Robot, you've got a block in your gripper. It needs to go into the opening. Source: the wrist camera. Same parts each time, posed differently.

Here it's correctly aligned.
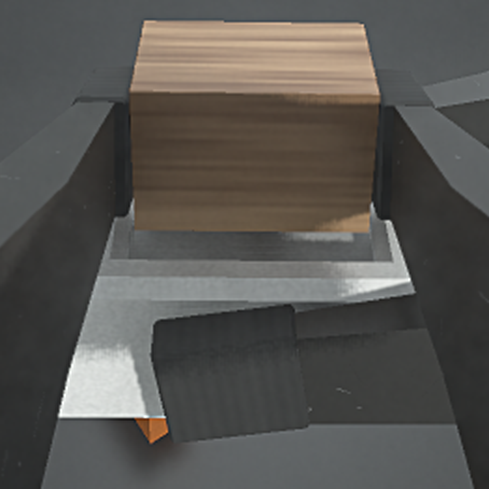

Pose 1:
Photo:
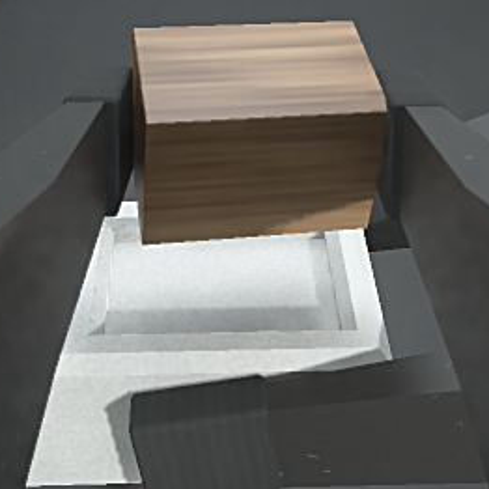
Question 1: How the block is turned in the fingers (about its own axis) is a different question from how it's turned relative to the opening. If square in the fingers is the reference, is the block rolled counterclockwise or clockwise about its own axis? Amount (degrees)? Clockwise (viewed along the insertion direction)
10° counterclockwise
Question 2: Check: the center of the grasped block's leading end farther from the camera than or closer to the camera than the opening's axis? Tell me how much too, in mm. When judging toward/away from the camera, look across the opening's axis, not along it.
0 mm
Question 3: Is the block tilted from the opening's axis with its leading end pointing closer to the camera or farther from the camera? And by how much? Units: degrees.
9° farther
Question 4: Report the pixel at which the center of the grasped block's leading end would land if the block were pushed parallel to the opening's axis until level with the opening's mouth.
(243, 269)
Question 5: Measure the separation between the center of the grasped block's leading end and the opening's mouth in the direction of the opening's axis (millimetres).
16

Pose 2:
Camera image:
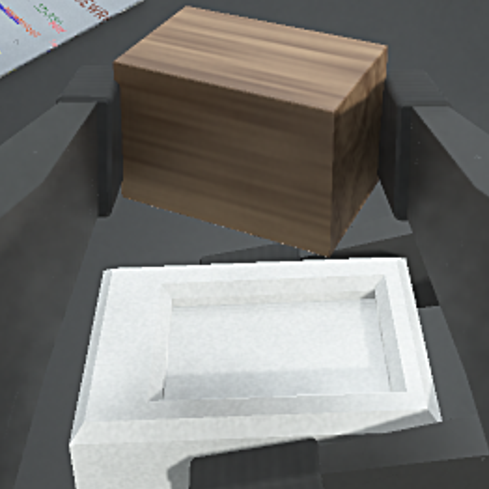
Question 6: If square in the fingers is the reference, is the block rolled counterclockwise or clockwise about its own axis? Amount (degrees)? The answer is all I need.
26° clockwise
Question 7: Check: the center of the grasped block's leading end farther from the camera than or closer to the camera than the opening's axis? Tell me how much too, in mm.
2 mm closer
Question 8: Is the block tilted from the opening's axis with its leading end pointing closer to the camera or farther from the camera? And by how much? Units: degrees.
0°
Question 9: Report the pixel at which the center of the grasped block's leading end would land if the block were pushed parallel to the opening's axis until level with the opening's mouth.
(261, 344)
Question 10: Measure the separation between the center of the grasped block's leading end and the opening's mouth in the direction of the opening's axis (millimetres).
30

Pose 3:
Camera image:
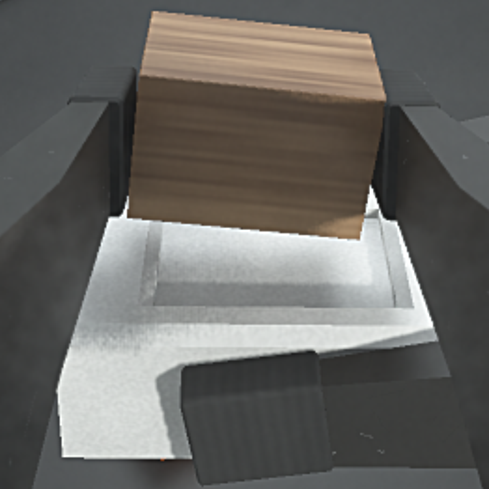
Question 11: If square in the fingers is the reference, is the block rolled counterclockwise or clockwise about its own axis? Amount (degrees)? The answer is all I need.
0°
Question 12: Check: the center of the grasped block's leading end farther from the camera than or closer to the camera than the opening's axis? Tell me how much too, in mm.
1 mm closer
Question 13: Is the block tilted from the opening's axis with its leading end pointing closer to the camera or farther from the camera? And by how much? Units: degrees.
2° closer
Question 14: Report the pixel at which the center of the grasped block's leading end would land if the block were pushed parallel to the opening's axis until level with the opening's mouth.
(242, 247)
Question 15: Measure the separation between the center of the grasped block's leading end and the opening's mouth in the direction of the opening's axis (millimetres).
11

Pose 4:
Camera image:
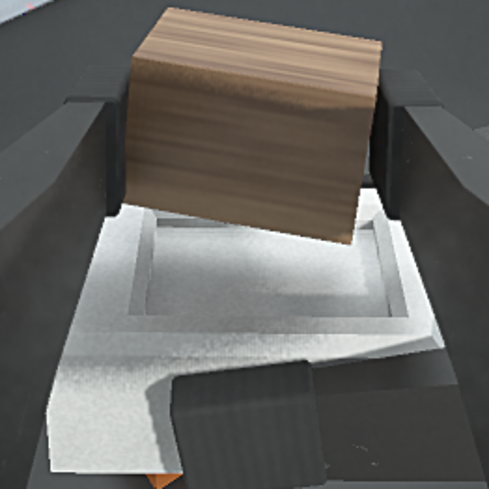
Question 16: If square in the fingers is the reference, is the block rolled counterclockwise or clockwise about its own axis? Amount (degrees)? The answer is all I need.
9° clockwise
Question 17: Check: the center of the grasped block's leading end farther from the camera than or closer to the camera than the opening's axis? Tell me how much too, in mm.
1 mm farther
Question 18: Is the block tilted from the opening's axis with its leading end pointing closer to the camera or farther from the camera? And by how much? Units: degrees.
4° closer
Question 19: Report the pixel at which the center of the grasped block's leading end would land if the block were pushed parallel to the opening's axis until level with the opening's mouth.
(244, 251)
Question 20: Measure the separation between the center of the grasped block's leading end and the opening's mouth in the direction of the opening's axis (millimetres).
12

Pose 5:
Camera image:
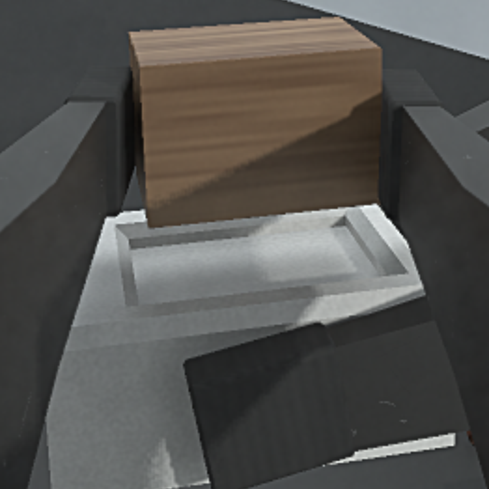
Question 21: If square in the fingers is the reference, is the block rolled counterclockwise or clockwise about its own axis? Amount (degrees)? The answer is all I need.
10° counterclockwise
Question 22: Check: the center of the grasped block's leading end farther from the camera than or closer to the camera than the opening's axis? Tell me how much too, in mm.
0 mm
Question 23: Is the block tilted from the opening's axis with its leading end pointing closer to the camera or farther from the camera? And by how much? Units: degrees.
0°
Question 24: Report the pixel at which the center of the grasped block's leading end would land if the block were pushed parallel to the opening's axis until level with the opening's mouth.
(255, 247)
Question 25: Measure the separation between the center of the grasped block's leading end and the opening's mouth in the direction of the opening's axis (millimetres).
9

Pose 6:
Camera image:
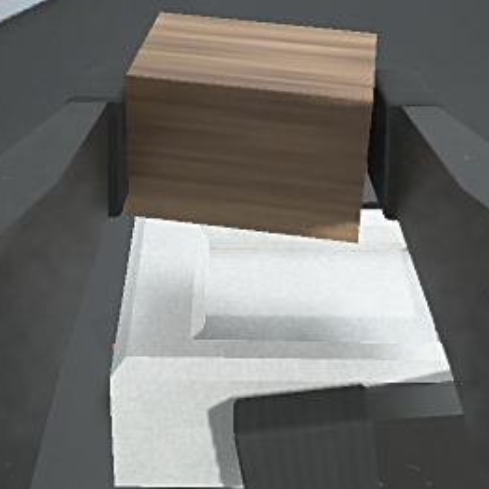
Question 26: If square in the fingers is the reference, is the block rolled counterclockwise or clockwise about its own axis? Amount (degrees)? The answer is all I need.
8° clockwise
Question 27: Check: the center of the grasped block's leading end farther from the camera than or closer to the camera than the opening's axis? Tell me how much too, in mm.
3 mm closer
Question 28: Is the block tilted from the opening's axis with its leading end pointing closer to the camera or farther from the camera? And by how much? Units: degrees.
1° closer
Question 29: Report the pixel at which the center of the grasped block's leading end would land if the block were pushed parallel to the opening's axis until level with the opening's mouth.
(248, 285)
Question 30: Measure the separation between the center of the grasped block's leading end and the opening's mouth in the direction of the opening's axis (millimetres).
19

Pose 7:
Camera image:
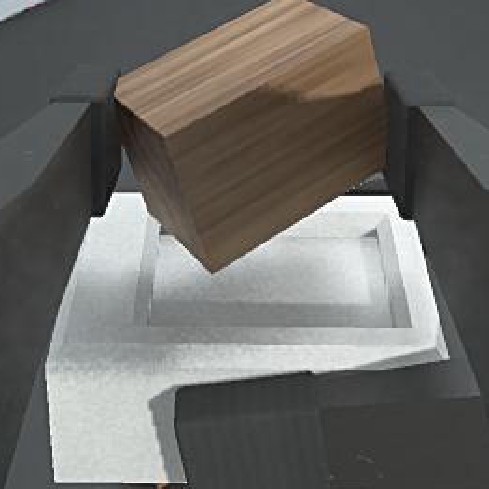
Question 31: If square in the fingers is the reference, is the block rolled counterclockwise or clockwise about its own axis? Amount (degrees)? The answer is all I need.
31° counterclockwise
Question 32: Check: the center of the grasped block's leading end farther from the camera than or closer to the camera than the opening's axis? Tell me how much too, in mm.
3 mm farther
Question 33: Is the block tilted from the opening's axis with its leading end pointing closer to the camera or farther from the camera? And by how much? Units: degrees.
1° farther
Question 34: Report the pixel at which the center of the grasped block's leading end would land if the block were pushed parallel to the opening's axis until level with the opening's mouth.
(270, 253)
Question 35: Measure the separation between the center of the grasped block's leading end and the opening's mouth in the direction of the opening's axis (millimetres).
13
